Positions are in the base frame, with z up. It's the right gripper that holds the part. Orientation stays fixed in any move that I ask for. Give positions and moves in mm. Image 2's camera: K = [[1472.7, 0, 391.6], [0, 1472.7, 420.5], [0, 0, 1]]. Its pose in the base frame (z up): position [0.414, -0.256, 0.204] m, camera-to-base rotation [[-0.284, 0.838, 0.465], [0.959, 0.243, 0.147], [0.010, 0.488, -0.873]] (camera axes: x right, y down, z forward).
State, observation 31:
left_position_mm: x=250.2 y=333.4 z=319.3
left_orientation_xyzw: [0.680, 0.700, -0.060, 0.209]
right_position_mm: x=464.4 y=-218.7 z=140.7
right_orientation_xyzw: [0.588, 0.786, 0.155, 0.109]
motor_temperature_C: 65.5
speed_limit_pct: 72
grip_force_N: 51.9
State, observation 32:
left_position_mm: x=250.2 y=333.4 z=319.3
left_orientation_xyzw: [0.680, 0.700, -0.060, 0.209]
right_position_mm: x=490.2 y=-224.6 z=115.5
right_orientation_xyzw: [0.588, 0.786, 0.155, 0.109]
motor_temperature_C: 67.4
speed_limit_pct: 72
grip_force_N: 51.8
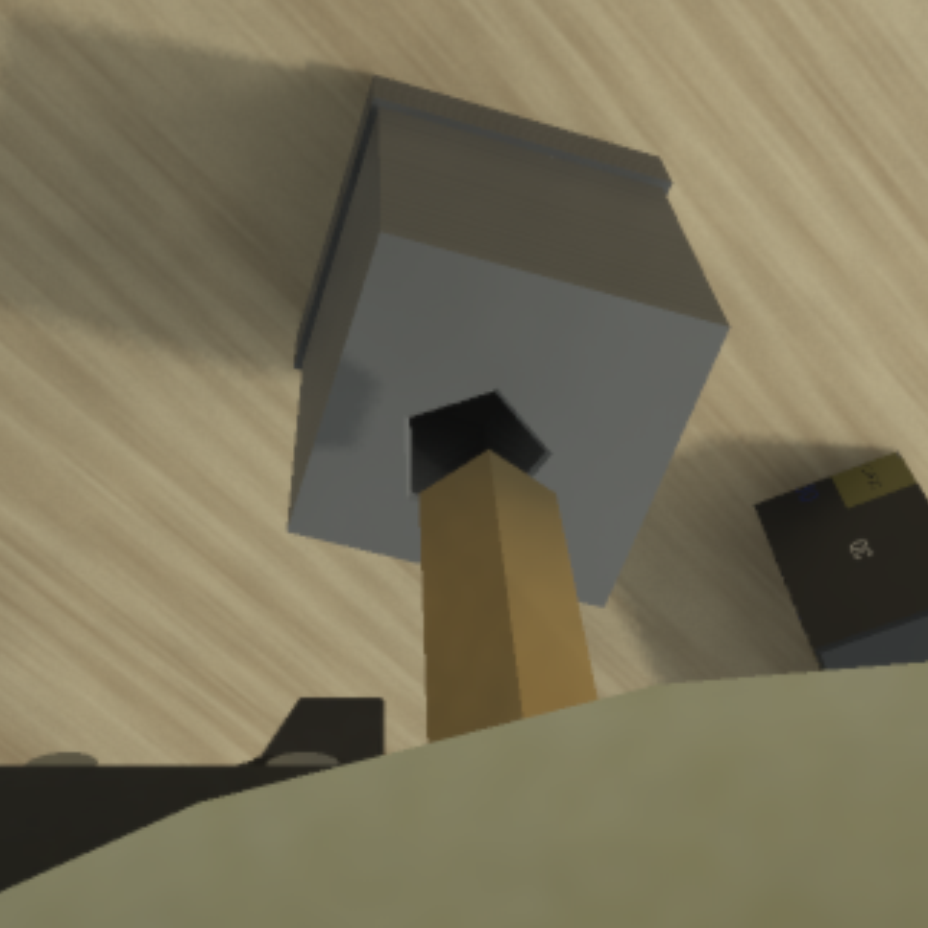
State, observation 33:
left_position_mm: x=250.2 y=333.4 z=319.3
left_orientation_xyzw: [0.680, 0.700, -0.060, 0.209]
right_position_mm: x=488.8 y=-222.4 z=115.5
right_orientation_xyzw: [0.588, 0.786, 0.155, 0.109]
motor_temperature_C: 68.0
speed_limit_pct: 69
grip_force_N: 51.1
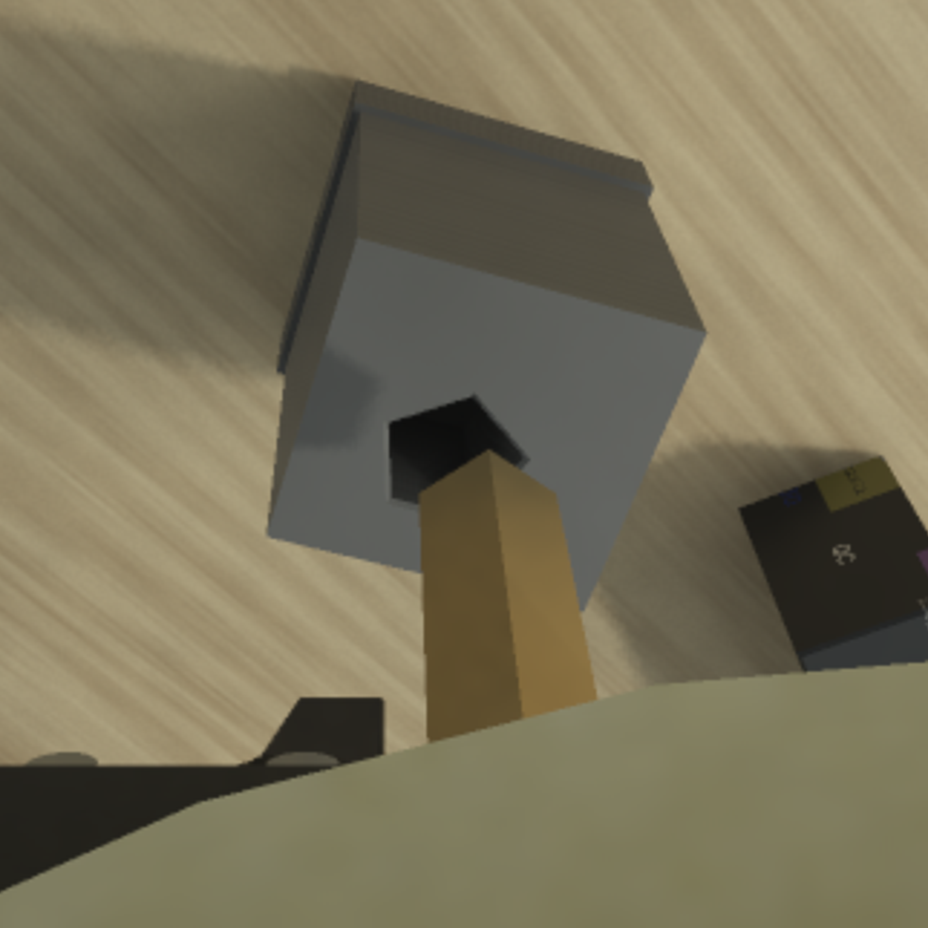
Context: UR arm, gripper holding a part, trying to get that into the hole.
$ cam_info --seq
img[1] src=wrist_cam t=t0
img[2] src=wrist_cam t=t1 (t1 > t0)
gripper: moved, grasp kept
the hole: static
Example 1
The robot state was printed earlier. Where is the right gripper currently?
x=488.8 y=-222.4 z=115.5
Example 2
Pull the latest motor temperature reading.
68.0 C
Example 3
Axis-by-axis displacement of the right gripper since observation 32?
x=-1.4 y=2.2 z=0.0
